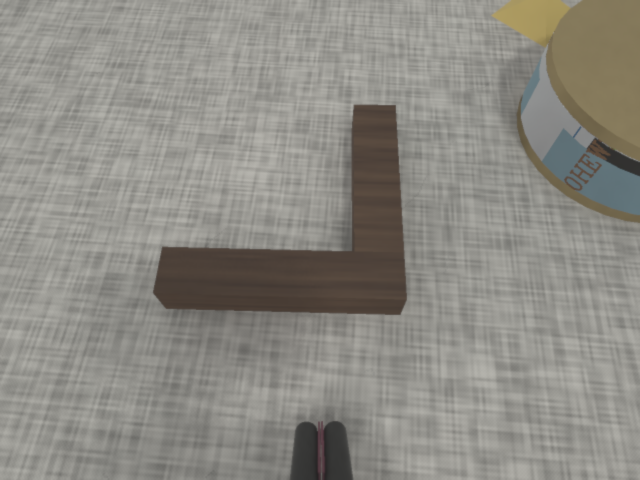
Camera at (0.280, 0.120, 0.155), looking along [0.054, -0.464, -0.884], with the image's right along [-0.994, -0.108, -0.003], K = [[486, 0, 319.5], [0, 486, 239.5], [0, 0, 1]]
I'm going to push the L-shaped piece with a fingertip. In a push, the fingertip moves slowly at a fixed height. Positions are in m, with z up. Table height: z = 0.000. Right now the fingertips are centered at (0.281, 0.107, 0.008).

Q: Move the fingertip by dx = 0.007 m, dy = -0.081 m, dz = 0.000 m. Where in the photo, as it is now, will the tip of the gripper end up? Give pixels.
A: (326, 199)

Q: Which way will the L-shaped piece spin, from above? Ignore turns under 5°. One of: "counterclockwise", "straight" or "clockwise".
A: straight

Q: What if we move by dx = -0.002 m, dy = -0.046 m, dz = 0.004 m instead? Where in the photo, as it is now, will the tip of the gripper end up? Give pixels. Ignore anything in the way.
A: (343, 289)

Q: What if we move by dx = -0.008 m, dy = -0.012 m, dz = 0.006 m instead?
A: (353, 399)

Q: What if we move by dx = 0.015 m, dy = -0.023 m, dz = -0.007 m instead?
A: (282, 364)
